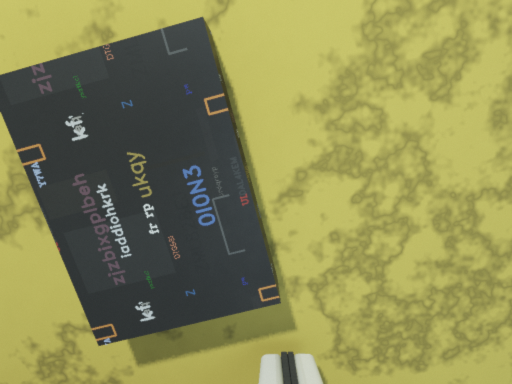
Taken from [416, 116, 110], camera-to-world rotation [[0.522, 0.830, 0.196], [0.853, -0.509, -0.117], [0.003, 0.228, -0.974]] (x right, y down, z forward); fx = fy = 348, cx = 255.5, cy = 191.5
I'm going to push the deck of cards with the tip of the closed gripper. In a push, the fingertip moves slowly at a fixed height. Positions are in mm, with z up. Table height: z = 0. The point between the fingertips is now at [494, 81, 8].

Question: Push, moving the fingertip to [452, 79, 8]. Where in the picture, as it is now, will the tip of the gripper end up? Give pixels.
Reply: [213, 272]

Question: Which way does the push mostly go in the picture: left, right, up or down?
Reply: up

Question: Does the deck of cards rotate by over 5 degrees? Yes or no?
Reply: No

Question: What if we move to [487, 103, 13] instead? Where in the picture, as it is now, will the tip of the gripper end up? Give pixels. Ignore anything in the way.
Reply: [338, 329]

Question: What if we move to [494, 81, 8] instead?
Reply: [286, 366]
